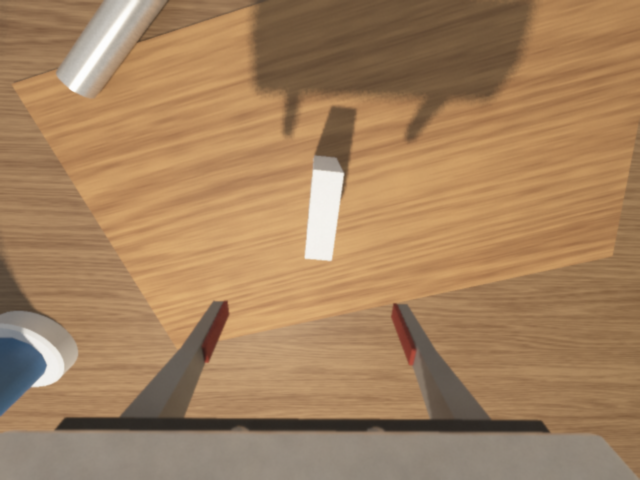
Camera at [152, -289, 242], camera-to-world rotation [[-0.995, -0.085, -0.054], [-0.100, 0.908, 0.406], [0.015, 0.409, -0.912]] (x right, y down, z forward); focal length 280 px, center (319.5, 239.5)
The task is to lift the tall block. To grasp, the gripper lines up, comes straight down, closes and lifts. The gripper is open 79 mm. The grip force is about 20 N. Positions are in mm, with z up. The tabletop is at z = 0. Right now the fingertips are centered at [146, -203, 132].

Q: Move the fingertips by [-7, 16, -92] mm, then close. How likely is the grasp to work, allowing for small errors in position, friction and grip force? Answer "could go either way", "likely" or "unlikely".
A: unlikely

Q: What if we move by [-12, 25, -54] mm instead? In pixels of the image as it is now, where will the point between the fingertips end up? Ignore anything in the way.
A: [325, 290]

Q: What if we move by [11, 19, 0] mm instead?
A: [285, 337]
